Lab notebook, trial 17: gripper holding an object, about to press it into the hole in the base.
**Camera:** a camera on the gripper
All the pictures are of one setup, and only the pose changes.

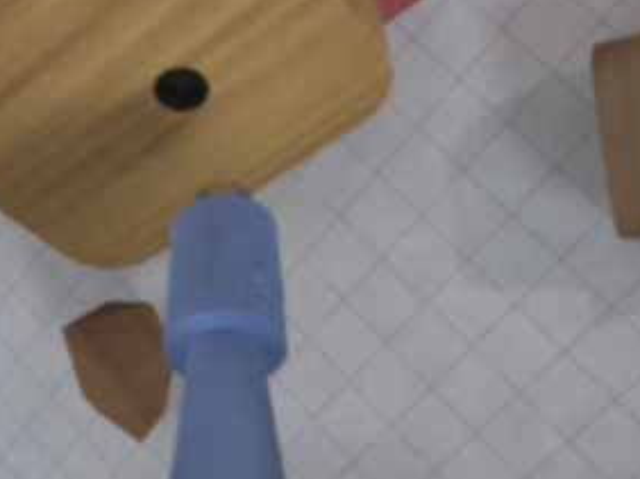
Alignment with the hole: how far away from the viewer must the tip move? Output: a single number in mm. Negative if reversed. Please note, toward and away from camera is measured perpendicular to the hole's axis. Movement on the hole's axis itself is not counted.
-1
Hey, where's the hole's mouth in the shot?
x=181, y=89

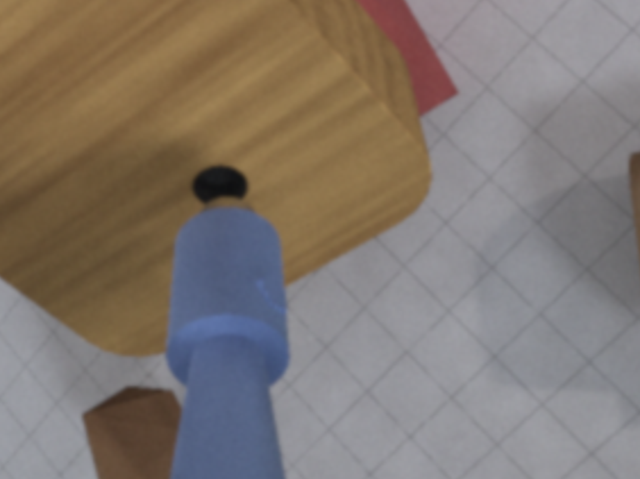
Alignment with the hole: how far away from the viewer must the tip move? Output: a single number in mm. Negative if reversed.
+5
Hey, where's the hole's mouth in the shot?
x=220, y=186

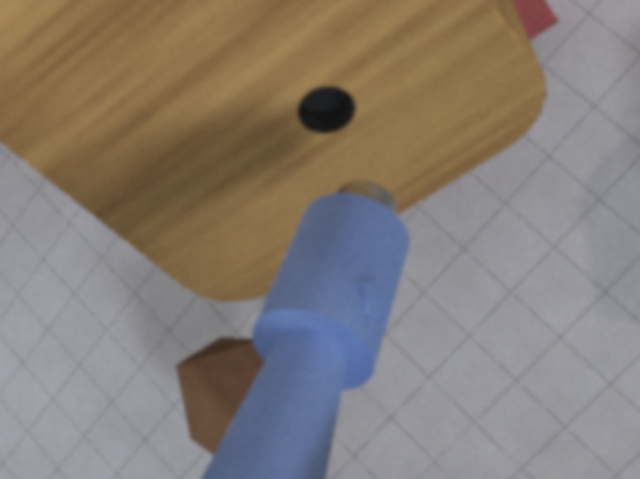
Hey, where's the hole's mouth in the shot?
x=326, y=110
